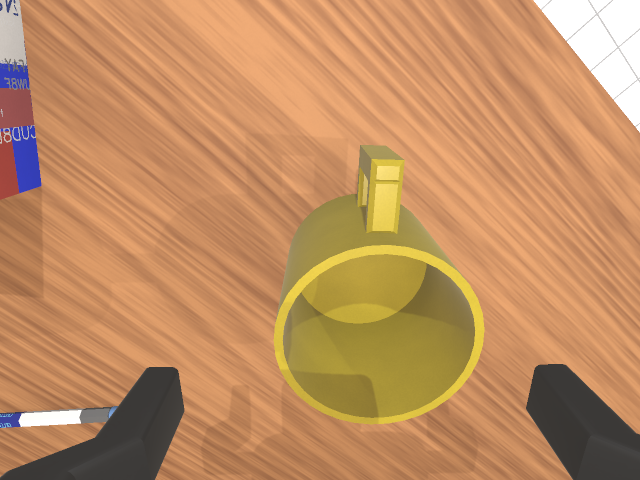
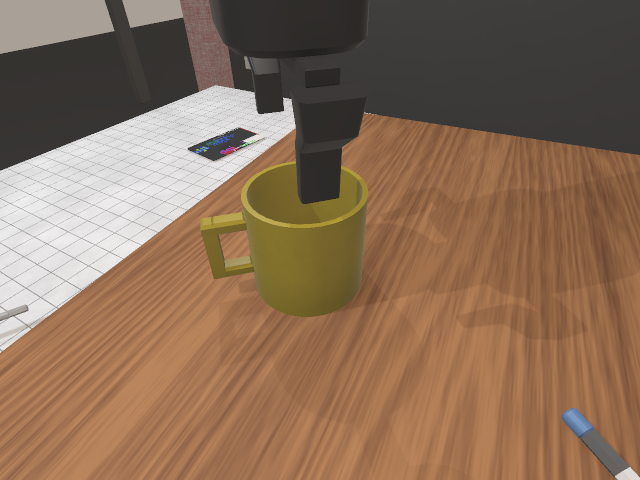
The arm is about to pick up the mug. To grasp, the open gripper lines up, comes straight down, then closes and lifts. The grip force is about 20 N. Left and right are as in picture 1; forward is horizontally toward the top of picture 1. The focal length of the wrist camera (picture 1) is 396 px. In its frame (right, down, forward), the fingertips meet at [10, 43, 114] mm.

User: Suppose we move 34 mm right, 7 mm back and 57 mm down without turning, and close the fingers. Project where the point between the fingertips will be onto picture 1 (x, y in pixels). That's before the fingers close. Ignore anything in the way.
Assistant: [423, 308]

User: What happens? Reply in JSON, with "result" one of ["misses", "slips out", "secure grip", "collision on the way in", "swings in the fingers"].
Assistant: {"result": "collision on the way in"}

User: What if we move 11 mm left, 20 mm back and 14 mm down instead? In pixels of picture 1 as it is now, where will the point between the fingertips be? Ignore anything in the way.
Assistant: [318, 409]

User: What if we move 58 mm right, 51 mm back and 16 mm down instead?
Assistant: [505, 471]

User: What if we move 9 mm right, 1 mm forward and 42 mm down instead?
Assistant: [370, 311]

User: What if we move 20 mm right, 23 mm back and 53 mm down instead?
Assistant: [388, 346]

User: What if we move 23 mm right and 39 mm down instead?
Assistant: [406, 318]

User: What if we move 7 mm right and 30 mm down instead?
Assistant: [368, 330]
